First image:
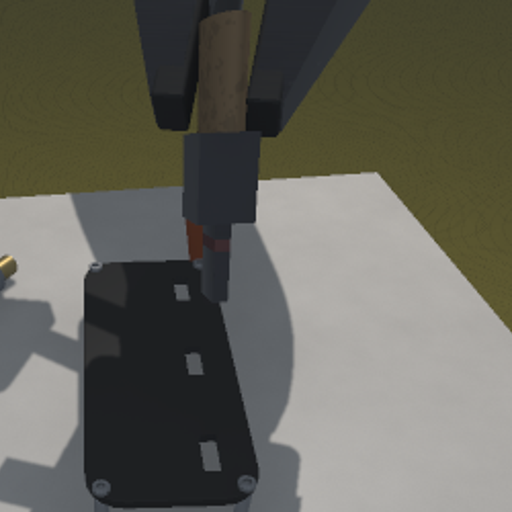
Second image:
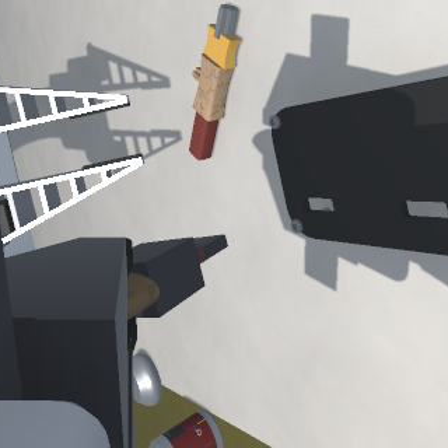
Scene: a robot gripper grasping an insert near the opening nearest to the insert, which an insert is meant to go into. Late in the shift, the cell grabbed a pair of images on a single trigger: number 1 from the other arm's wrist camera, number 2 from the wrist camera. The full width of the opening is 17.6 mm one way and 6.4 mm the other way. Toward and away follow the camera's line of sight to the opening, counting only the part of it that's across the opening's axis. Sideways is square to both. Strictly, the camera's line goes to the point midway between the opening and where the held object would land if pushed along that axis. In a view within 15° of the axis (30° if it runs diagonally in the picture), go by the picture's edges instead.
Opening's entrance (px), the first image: (210, 452)
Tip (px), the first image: (214, 296)
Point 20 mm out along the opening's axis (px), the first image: (217, 409)
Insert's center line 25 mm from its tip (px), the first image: (217, 201)
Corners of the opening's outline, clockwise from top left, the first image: (198, 434), (216, 434), (223, 471), (204, 471)
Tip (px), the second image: (209, 241)
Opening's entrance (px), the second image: (317, 205)
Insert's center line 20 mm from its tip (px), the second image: (172, 263)
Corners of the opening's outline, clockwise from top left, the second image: (302, 197), (331, 198), (334, 213), (305, 212)
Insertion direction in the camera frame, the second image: [0.78, -0.17, 0.60]
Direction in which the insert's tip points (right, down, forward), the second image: [0.52, -0.10, 0.85]
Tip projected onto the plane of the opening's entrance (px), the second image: (324, 195)
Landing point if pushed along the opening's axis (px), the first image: (196, 442)
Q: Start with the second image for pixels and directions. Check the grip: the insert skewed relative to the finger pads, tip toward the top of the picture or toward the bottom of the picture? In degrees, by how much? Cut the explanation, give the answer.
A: 6° down
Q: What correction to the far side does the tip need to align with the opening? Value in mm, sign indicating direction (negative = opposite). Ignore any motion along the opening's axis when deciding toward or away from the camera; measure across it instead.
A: 6.0
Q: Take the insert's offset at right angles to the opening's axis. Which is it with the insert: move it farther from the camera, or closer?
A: Move it farther from the camera, 6.0 mm.
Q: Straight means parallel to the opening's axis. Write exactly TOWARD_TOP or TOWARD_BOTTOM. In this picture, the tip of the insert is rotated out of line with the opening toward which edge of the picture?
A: TOWARD_TOP
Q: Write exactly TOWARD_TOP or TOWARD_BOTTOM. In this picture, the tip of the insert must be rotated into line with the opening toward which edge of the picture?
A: TOWARD_BOTTOM
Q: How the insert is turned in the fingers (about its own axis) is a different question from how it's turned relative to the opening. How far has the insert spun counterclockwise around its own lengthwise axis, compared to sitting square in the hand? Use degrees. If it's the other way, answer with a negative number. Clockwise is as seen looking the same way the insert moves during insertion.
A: 21
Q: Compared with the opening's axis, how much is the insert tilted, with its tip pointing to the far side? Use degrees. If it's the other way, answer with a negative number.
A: 21
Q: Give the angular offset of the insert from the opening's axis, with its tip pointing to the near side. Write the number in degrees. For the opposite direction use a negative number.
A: -21
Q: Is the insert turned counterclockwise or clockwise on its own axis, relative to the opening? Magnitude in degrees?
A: 3° counterclockwise
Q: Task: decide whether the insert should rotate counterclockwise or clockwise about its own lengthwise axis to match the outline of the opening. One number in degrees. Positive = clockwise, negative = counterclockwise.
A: 3
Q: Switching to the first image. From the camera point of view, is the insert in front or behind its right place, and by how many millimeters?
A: Behind, 3.9 mm
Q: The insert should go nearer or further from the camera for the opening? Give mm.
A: Nearer, 3.9 mm.
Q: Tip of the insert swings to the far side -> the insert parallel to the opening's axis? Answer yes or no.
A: Yes
